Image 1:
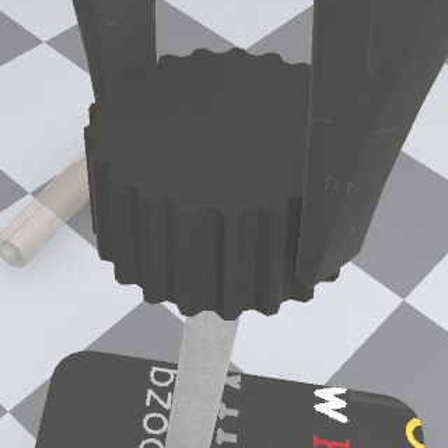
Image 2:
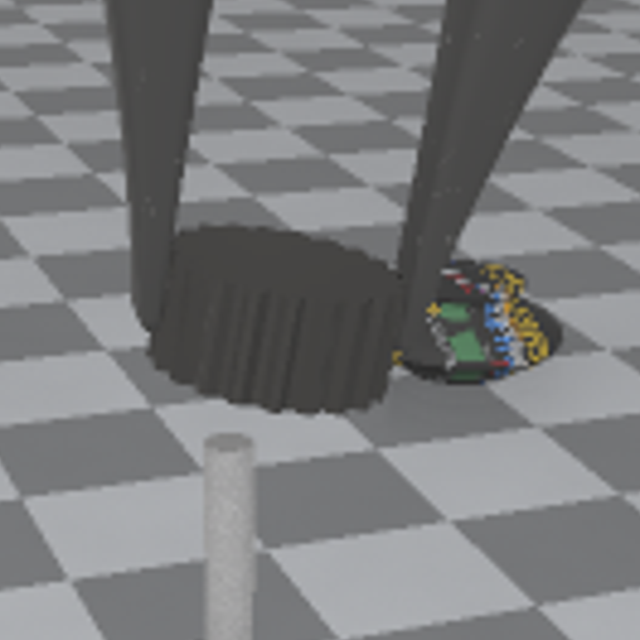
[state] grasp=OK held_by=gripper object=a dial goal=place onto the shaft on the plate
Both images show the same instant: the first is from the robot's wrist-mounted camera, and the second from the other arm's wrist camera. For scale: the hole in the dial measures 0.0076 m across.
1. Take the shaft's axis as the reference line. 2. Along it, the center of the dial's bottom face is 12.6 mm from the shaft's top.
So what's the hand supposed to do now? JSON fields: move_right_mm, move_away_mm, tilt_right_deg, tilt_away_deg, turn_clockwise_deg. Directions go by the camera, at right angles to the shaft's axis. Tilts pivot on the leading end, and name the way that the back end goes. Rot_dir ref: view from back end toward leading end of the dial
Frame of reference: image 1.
{"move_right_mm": 1.1, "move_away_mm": -6.2, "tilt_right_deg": 7, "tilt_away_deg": -6, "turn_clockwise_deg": 0}
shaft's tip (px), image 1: x=213, y=315
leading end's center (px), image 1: x=223, y=221
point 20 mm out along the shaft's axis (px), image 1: x=231, y=221
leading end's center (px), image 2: x=267, y=370
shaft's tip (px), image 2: x=228, y=442
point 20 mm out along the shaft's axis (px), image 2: x=228, y=313
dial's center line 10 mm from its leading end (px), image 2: x=279, y=304
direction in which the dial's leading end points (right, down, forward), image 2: [-0.19, 0.92, 0.33]
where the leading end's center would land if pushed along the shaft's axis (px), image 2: x=266, y=450
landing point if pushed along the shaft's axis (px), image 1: x=212, y=278
